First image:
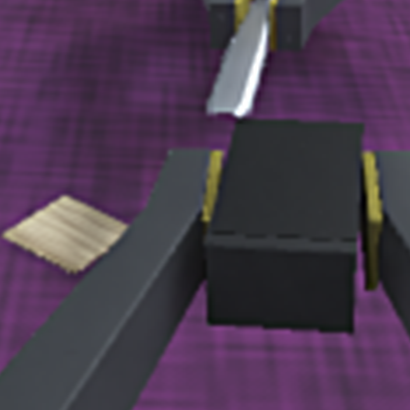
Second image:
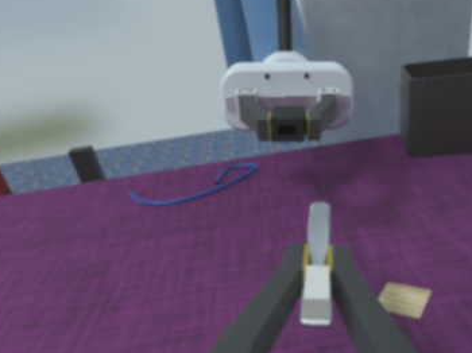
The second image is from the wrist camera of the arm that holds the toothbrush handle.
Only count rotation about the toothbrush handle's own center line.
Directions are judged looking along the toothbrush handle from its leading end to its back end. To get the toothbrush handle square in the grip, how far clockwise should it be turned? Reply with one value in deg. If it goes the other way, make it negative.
0
